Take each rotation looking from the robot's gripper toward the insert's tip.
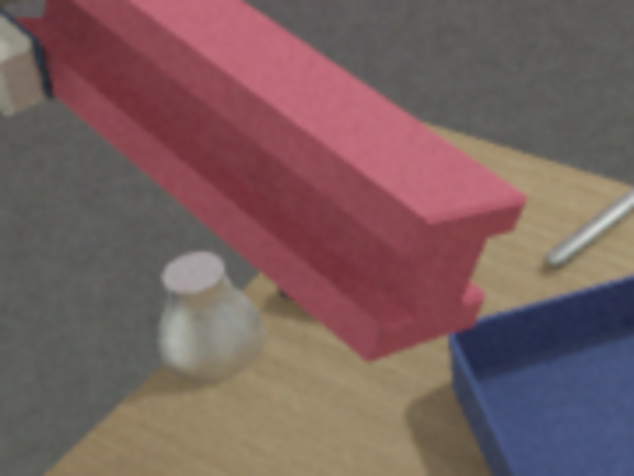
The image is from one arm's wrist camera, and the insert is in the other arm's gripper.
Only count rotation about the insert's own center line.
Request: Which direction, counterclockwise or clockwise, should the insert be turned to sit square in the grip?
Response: clockwise
